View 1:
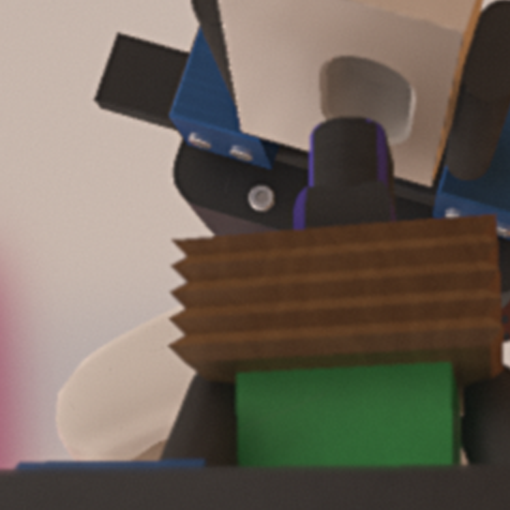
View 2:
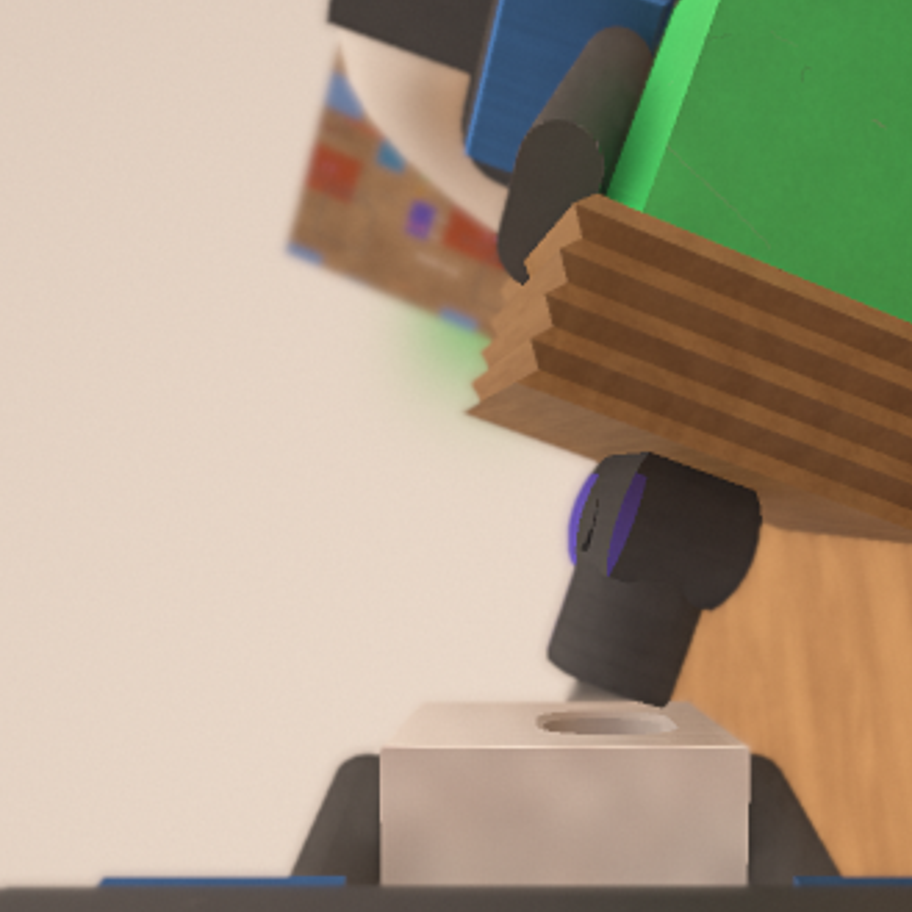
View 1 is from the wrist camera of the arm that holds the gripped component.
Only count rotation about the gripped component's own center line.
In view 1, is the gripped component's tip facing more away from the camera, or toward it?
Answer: away
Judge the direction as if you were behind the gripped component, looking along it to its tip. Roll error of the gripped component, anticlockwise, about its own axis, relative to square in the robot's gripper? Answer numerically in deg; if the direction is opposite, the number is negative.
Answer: 9
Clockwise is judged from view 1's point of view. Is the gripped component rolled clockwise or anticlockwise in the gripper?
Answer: anticlockwise
